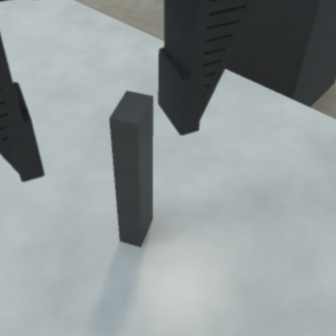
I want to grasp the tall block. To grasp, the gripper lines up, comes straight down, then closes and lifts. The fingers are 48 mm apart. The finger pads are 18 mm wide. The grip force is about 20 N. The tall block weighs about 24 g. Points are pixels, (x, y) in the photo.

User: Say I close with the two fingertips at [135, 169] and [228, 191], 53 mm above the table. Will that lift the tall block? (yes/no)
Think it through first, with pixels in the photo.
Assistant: Way in: a finger hits the tall block at [138, 94].
Answer: no
